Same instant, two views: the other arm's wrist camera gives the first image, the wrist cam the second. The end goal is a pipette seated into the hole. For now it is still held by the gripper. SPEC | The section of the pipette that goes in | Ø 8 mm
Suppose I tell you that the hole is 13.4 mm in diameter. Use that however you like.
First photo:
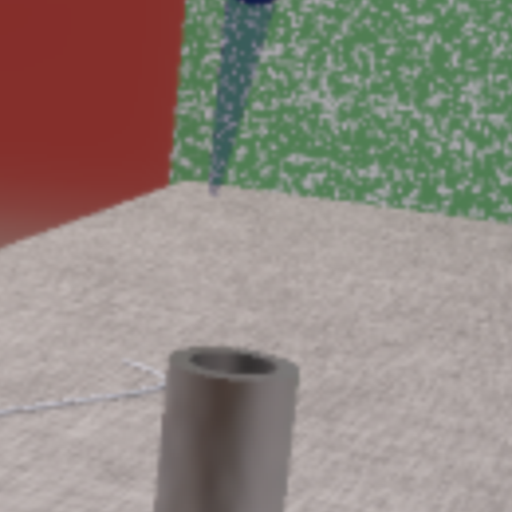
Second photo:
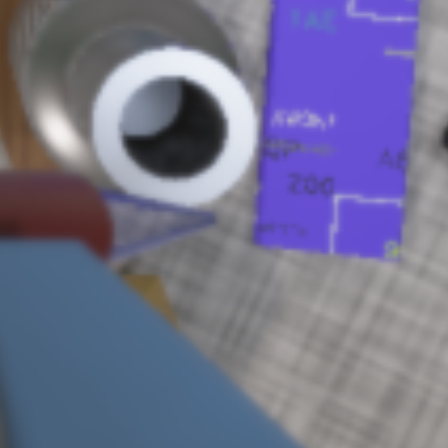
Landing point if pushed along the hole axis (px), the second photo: (170, 171)
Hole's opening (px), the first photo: (233, 363)
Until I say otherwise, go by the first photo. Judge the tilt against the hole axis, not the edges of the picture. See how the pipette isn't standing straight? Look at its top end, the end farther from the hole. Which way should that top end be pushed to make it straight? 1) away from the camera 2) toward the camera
2
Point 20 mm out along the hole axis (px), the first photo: (246, 233)
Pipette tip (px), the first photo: (213, 193)
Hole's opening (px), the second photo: (173, 128)
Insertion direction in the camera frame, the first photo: [-0.08, 0.98, 0.20]
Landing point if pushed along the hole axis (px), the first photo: (197, 360)
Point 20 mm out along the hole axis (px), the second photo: (203, 157)
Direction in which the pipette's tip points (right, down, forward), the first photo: [-0.20, 0.92, -0.33]
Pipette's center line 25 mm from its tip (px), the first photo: (241, 45)
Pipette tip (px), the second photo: (209, 219)
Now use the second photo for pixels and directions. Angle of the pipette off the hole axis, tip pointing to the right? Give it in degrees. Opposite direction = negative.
+30
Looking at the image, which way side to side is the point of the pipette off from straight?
Right
